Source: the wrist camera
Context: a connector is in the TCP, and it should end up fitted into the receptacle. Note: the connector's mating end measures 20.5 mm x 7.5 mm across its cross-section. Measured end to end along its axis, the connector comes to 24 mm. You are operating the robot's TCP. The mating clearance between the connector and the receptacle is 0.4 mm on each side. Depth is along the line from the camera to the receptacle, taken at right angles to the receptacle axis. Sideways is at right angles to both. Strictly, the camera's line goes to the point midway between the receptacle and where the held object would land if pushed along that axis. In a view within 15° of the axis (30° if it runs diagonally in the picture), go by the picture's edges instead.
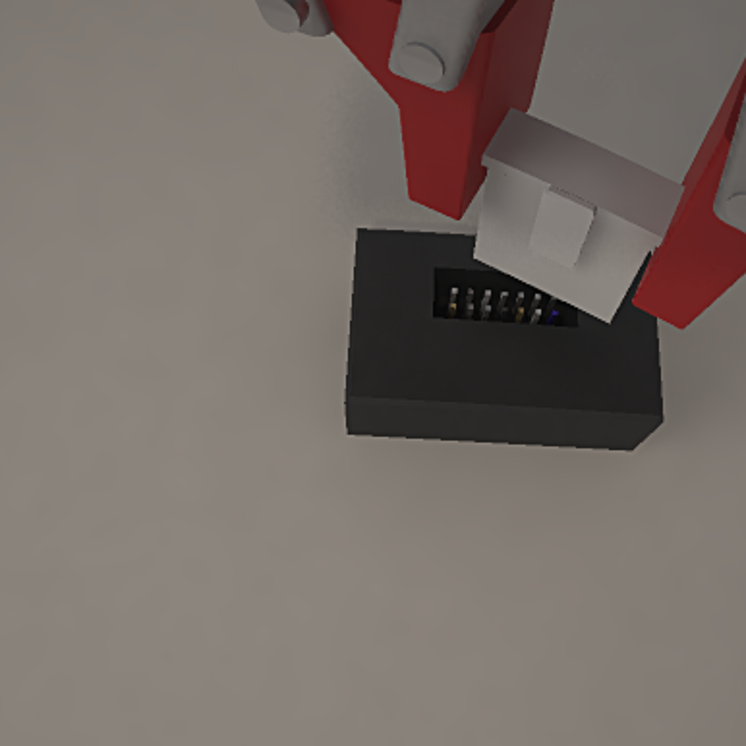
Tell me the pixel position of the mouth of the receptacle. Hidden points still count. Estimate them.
(506, 296)

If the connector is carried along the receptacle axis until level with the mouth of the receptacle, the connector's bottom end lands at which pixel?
(540, 295)

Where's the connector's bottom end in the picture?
(551, 269)

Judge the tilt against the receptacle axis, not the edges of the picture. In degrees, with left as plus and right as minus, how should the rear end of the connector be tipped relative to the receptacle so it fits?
-2.0°

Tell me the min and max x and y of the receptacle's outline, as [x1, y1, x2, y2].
[432, 267, 578, 327]

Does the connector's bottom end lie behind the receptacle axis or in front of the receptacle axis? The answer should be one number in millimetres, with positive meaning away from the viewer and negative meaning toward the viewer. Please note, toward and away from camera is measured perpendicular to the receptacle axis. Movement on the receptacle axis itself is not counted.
+2.3

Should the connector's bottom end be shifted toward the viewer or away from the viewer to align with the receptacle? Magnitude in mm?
2.3 mm toward

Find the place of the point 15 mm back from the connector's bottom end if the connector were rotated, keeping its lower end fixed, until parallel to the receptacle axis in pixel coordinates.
(575, 212)

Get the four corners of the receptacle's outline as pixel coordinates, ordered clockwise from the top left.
(434, 267), (576, 277), (578, 327), (432, 317)

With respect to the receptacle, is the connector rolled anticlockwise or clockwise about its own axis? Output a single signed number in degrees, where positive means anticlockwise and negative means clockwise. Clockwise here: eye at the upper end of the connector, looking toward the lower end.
-25.4

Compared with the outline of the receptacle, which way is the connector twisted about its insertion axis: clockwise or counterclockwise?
It's twisted clockwise.

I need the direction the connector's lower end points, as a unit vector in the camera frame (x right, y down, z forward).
[0.04, 0.28, 0.96]

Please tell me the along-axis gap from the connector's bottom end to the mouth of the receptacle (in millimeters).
8.1

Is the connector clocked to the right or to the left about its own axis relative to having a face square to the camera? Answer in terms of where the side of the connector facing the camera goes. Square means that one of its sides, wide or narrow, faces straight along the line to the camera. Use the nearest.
Left

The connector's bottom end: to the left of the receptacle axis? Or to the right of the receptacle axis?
Right

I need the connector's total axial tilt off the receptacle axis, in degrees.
2.0
